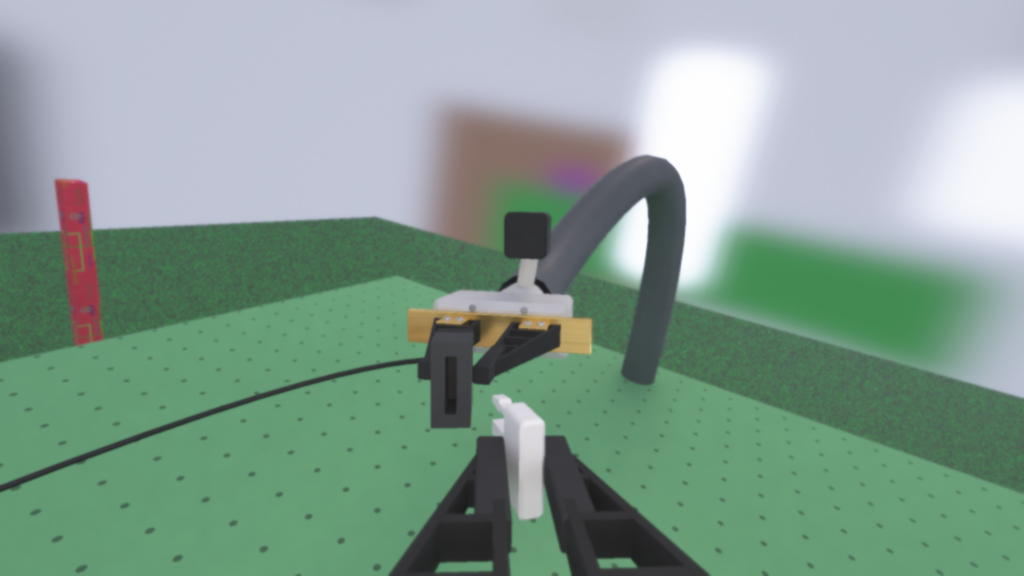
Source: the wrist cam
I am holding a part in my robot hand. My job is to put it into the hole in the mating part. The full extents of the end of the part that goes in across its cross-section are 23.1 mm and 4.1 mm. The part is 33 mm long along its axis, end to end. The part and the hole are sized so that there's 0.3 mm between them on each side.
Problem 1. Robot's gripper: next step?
Tilt the part's back end 14° left and 4° farther from the camera, pivoting on its leading end. Shift the part 17.9 mm left and 3.2 mm closer to the camera. Then slide it straight in.
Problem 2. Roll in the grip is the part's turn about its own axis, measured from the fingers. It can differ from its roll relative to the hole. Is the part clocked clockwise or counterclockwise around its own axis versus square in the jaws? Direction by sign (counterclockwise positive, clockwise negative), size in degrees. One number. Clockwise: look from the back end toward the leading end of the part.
0
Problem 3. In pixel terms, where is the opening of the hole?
x=450, y=385
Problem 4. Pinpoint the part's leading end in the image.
x=497, y=425
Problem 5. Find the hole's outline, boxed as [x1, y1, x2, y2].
[444, 356, 457, 414]
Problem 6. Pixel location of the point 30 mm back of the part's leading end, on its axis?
x=529, y=466
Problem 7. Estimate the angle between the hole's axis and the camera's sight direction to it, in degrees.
20°
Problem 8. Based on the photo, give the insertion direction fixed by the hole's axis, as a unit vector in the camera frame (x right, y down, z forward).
[-0.06, -0.10, 0.99]
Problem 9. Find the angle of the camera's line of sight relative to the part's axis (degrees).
27°
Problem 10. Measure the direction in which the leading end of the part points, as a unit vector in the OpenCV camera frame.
[-0.31, -0.06, 0.95]
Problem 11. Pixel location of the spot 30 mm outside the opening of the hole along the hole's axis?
x=443, y=417
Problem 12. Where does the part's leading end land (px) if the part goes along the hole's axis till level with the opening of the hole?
x=495, y=396
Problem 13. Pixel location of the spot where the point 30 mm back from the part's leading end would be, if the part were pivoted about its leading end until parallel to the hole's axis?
x=501, y=474
